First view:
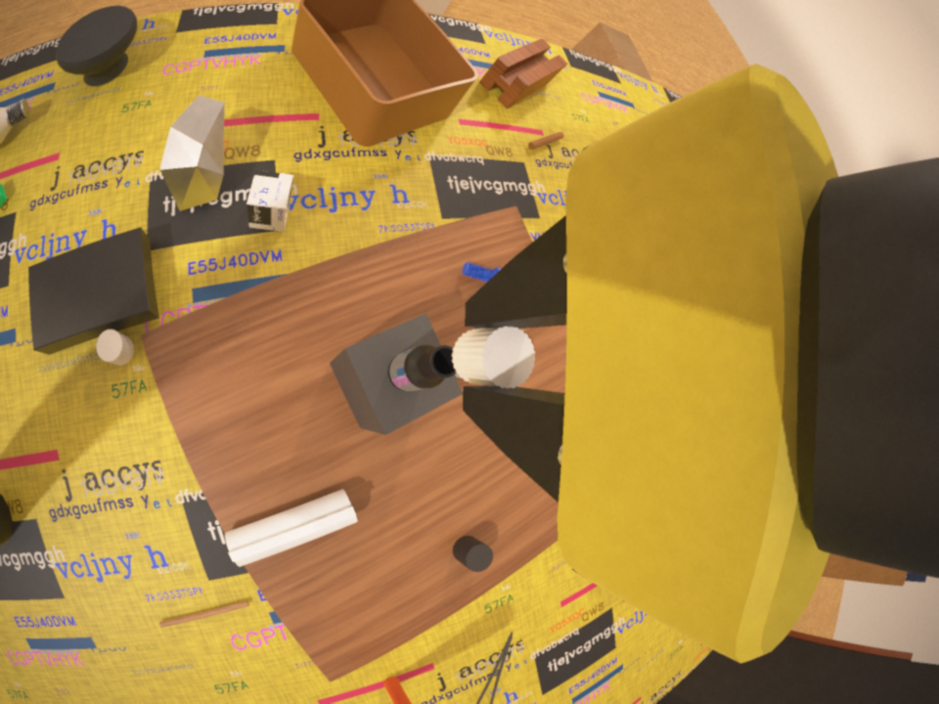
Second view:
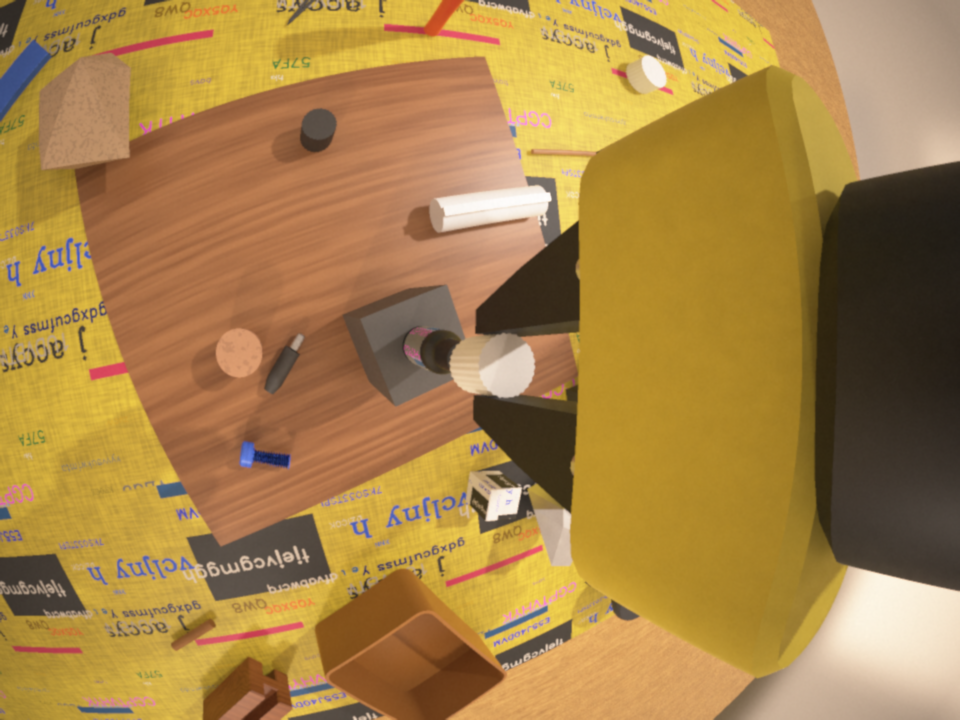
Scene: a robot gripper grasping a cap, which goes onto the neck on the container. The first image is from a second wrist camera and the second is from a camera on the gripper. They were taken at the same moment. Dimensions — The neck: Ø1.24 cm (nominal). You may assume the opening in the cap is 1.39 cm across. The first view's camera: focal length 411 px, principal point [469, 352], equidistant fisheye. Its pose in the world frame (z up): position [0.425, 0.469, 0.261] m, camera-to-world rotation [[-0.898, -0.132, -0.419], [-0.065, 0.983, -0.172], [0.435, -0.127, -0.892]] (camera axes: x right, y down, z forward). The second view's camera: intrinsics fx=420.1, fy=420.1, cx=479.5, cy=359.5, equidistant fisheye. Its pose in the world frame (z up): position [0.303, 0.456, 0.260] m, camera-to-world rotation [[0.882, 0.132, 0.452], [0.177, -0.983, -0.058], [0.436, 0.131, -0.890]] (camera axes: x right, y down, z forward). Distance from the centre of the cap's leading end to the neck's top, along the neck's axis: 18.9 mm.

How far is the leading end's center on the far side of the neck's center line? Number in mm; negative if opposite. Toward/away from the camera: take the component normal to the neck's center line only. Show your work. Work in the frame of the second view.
The second view: leading end at [475, 364], neck at [463, 358]
The first view: leading end at [477, 356], neck at [445, 361]
Let g be the gap along the axis, d the offset away from the second view's camera, and s the offset downward in the second view
s ≈ 0.6 mm
In the second view it looks 4.6 mm out along the axis: 0.42 g + 0.91 d = 4.6
In the first view it looks 10.7 mm out along the axis: 0.4 g - 0.79 d + 0.46 s = 10.7
Solving: g = 18.9 mm, d = -3.6 mm
Answer: -3.6

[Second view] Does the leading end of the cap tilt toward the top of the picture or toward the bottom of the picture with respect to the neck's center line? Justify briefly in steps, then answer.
Leading end at [475, 364]
20 mm back along its center line: [506, 365]
If it were straight, that would be at [505, 374]
The difference has a component of 8.7 px toward the top of the picture
At about 3.51 px/mm, that's 8.7 / 3.51 = 2.5 mm
Its rear end leans asin(2.5 / 20) = 7° that way, so its leading end points toward the bottom of the picture
Answer: down

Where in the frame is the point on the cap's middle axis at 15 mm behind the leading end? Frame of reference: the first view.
[499, 357]

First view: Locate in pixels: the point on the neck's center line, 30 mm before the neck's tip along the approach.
[482, 351]

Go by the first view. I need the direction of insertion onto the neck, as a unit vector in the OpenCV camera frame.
[-0.43, 0.13, 0.89]

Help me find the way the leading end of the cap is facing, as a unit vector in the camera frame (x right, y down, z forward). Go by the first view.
[-0.44, 0.00, 0.90]

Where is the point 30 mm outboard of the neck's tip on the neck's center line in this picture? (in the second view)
[502, 371]

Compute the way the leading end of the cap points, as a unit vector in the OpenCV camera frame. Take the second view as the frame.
[-0.44, 0.00, 0.90]

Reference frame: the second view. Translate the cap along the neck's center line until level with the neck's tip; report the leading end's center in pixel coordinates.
[453, 357]

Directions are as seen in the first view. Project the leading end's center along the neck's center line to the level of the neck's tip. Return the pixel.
[454, 362]
